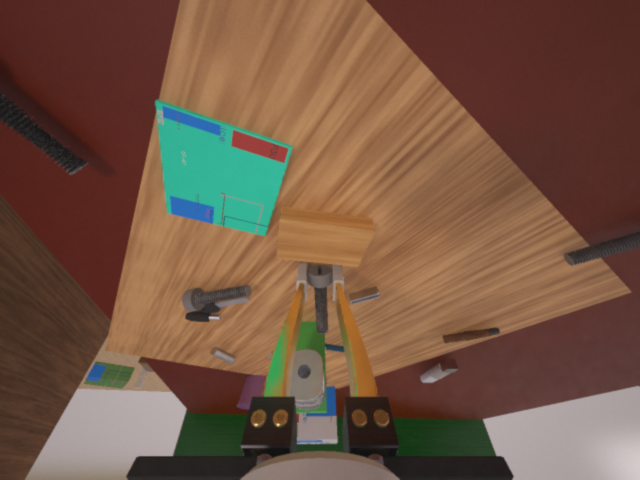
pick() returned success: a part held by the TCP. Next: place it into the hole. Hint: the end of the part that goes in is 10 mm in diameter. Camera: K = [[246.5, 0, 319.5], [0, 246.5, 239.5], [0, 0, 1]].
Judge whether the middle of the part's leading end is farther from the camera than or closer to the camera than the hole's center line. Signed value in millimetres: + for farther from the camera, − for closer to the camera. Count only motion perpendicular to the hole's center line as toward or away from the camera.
23.2

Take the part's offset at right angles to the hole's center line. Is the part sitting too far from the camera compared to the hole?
Yes

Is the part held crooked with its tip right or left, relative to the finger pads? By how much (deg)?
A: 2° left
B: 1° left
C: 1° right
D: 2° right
D

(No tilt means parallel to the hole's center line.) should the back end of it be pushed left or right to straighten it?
left

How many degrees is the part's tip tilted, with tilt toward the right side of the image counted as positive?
-5°

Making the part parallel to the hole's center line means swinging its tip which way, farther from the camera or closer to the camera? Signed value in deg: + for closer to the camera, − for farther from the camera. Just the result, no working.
-24
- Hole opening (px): [304, 371]
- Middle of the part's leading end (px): [322, 330]
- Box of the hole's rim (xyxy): [297, 364, 310, 378]
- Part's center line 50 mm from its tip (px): [320, 277]
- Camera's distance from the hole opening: 22.4 cm
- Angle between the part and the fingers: 96°
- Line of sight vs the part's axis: 48°
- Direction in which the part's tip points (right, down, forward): [0.04, 0.92, 0.38]
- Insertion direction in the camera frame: [0.05, 0.68, 0.73]

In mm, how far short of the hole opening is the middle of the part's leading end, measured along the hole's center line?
Unclear at this size: about 0 to 21 mm. A closer look would settle it.
